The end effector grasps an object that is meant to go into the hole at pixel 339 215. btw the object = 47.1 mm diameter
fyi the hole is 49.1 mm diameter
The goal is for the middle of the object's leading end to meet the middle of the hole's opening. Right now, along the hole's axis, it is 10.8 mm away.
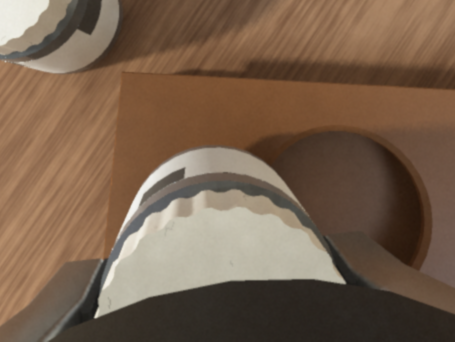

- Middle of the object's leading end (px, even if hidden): (213, 227)
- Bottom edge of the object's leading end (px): (212, 305)
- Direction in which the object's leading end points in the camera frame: [-0.06, 0.04, 1.00]
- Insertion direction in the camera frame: [0.12, 0.17, 0.98]
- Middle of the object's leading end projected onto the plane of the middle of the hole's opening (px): (218, 221)
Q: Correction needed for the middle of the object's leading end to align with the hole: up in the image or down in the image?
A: Up
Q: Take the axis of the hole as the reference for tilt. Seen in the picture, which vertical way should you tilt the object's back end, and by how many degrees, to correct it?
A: Up, 8°
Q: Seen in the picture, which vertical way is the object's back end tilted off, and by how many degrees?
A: Down, 8°
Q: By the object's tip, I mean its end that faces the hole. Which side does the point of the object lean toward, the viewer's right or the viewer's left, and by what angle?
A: The viewer's left, 10°
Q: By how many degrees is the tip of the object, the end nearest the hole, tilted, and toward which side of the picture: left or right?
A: 10° to the left
